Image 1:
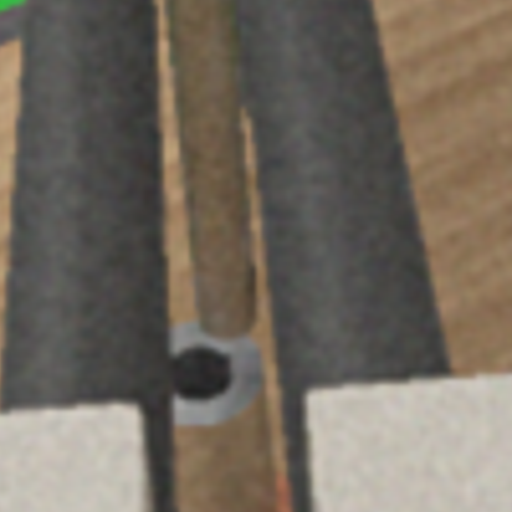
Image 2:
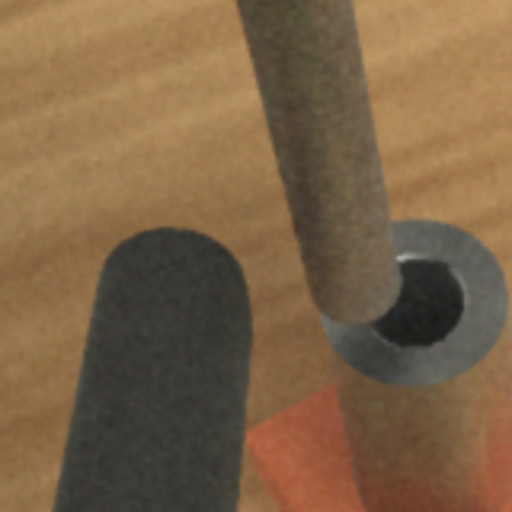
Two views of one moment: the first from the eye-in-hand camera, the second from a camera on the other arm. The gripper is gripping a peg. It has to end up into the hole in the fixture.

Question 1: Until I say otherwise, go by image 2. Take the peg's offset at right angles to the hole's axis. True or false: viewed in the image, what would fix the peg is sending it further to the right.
True
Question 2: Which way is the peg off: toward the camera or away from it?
Toward the camera, 0.9 mm.
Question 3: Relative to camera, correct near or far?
Far
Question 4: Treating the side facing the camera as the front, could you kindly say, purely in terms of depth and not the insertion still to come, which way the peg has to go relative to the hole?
Toward the back
